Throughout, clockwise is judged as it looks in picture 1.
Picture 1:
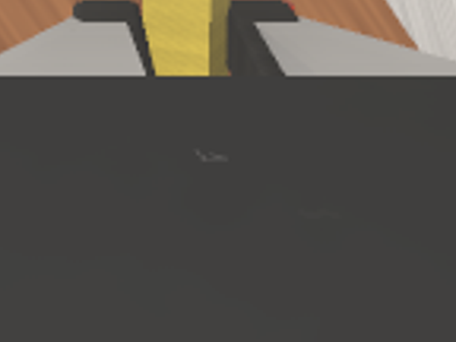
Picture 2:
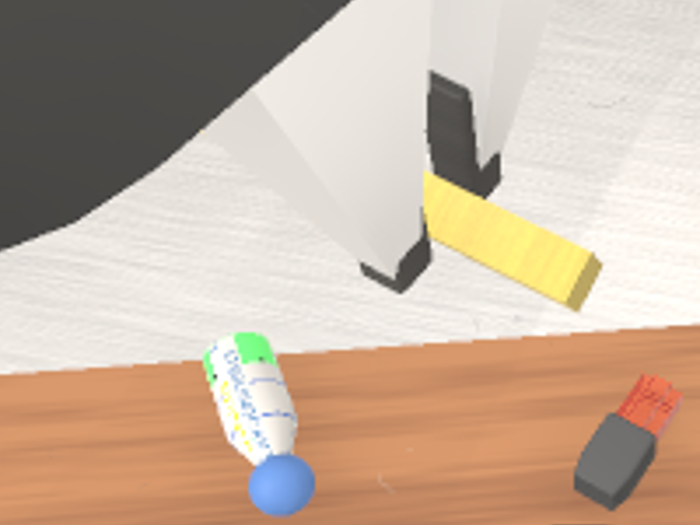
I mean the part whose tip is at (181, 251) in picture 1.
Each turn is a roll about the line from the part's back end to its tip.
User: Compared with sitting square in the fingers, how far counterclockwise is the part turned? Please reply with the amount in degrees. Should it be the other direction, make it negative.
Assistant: -26.5
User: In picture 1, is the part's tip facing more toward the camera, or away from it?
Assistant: Away
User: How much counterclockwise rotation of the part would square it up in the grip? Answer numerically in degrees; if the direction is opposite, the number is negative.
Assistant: 26.5
